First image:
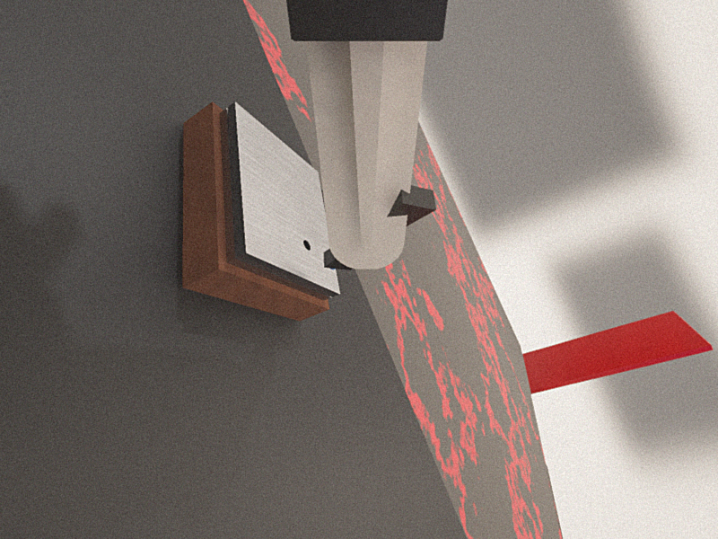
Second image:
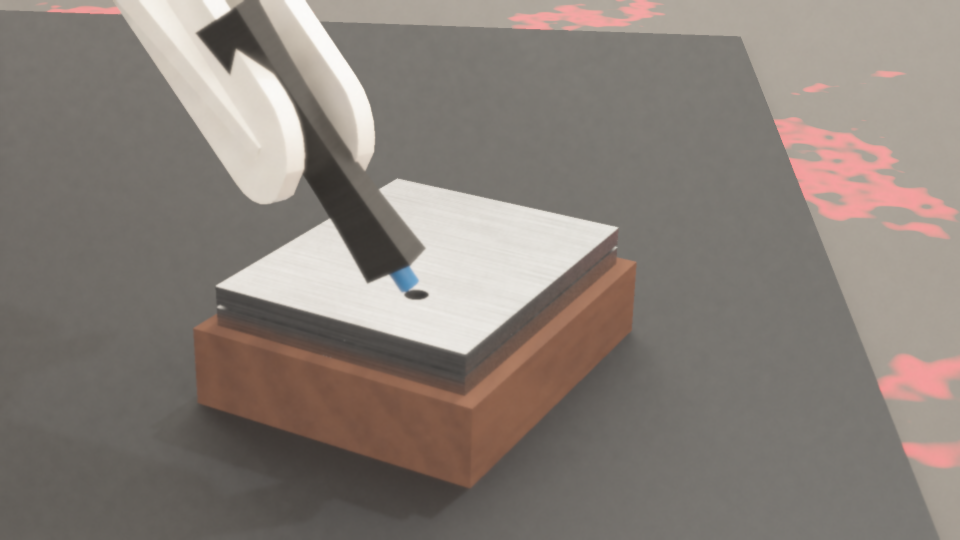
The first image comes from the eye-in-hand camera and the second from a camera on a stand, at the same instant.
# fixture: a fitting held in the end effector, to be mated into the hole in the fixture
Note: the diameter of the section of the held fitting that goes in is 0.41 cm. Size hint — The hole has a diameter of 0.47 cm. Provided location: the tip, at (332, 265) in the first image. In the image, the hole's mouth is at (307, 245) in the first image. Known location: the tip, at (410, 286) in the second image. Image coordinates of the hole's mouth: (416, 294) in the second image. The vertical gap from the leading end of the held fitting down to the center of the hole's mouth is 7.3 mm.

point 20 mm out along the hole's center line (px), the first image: (347, 225)
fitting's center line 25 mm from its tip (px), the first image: (361, 242)
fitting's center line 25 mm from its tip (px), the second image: (334, 174)
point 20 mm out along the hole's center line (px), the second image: (417, 198)
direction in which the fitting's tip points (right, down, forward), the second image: [0.53, 0.81, 0.25]
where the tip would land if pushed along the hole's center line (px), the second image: (410, 321)
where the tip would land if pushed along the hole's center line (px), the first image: (317, 271)
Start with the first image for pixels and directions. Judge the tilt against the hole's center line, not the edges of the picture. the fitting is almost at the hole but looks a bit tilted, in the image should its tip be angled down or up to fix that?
its tip should be angled up.
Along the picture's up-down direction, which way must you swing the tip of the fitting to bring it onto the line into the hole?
Upward
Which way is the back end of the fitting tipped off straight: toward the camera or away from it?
The back end is tipped toward the camera.
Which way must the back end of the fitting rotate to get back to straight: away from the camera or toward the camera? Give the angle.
Away from the camera, 33°
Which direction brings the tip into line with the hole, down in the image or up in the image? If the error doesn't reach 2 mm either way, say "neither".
up
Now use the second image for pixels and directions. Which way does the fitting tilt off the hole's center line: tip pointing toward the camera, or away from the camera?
toward
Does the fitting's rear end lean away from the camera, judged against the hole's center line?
yes
